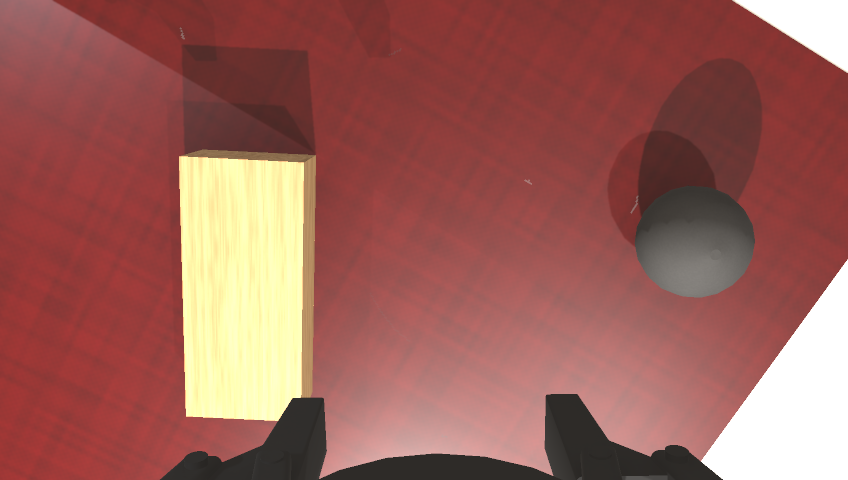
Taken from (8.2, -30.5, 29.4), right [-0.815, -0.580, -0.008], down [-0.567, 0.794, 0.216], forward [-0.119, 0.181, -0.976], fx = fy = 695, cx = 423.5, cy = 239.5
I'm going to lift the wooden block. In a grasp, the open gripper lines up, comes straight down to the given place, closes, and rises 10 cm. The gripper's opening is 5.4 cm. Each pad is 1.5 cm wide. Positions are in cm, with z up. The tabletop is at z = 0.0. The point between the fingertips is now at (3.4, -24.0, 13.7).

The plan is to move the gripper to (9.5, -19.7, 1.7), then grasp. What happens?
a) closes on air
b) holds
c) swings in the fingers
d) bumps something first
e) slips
b

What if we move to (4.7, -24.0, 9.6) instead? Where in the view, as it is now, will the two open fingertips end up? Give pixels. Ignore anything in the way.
(307, 336) and (486, 333)

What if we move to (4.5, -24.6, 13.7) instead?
(300, 382) and (523, 379)

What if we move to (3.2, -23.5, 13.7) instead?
(320, 443) and (538, 440)

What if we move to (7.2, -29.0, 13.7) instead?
(306, 169) and (544, 165)

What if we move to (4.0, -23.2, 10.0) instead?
(310, 374) and (491, 371)

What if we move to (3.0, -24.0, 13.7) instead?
(338, 433) and (557, 430)
